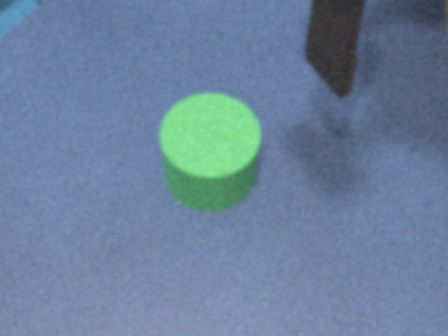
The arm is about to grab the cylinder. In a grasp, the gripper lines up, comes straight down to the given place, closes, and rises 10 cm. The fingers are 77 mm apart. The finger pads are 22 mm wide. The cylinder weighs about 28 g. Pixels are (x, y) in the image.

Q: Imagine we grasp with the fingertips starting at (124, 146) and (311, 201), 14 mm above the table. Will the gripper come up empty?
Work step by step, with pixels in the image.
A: Way in: clear.
The fingers overlap it by 13 mm from their tips.
Width at the pads: 37 mm
Once gripped, the pads press on it head-on.
Weight: about 28 g
Center of mass: (210, 153), 9 mm horizontally from the middle of where it's gripped
The pads can hold that.
Answer: No.
